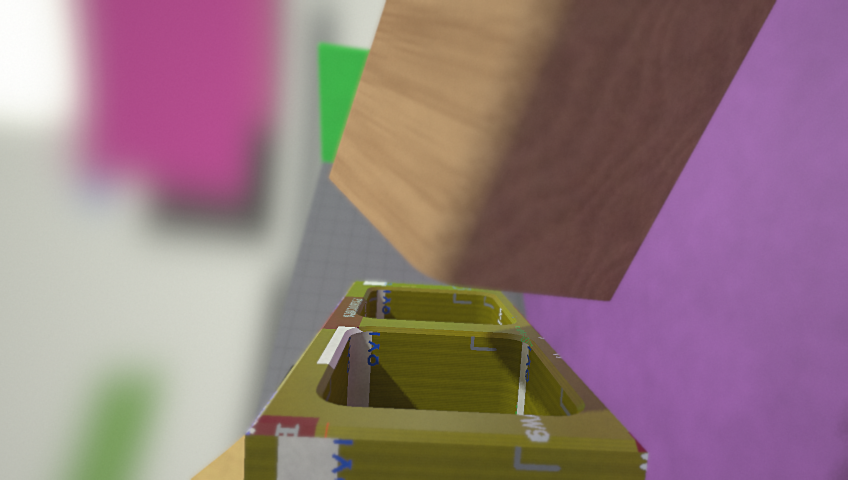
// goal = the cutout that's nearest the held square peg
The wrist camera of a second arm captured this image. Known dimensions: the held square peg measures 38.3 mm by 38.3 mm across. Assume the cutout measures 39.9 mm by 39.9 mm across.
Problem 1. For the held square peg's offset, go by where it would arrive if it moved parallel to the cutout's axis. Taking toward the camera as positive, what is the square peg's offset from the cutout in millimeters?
8.2 mm
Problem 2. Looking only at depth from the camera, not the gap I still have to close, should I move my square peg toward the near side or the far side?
Toward the far side.
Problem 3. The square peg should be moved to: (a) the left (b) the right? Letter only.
a
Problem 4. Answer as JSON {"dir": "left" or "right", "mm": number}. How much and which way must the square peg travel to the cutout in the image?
{"dir": "left", "mm": 2.2}
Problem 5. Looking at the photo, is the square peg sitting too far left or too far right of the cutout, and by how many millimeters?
Too far right, 2.2 mm
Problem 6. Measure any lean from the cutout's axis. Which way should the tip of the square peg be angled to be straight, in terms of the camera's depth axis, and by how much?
Toward the camera, 11°
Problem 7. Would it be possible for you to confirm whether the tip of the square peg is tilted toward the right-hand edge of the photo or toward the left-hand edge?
It is tilted toward the left-hand edge.
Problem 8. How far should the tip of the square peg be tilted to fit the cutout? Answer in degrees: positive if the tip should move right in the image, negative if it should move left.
+19°
